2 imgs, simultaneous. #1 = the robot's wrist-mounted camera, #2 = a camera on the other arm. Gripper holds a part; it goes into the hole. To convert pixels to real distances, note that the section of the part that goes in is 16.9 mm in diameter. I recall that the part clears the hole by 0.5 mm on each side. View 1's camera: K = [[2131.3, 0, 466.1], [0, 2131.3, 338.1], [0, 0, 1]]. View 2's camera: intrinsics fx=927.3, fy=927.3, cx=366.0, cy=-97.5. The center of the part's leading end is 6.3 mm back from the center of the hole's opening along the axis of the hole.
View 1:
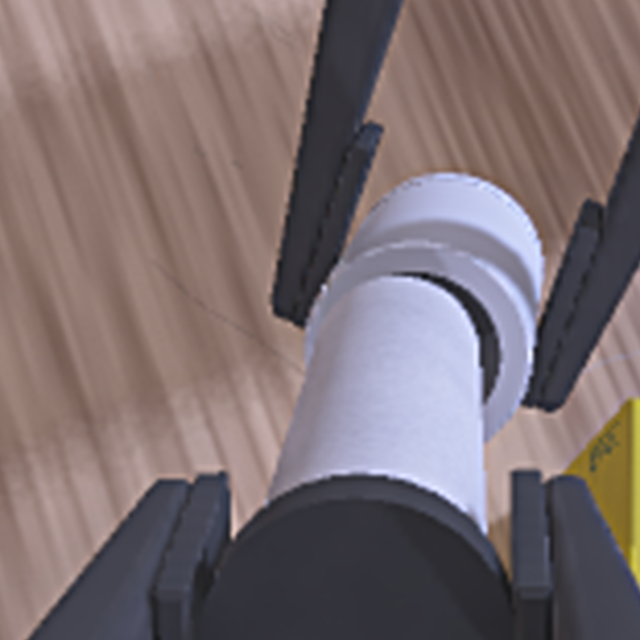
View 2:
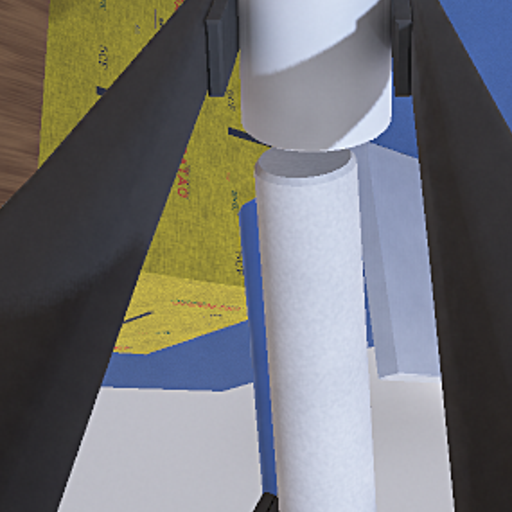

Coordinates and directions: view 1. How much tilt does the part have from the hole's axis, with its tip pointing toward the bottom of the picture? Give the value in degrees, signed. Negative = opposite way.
2
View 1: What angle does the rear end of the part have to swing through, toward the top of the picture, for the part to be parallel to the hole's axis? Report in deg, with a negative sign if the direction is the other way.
-2
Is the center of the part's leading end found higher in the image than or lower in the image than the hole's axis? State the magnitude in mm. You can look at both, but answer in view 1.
higher, 2 mm
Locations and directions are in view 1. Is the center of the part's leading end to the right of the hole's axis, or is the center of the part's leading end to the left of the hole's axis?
left
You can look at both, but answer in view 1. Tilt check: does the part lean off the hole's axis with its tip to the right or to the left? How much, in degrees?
left, 4°
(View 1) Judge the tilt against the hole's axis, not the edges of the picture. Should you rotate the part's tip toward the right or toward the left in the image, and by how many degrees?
Toward the right, 4°
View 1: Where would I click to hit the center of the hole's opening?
(417, 354)
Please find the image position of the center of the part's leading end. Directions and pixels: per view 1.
(397, 354)
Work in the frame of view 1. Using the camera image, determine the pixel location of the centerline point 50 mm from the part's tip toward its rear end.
(379, 487)
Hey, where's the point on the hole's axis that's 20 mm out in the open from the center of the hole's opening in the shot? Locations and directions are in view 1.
(399, 404)
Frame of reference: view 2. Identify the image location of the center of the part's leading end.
(305, 157)
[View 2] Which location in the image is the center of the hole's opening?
(316, 118)
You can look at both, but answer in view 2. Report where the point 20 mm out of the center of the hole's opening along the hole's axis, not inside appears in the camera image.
(317, 229)
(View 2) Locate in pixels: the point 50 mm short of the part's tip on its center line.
(322, 432)
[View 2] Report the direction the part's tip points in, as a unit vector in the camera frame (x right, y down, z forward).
[-0.05, -0.99, -0.15]
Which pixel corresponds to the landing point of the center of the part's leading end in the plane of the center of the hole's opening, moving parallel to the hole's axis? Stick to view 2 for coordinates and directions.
(304, 121)
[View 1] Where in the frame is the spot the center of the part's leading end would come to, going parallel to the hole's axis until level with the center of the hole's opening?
(403, 340)
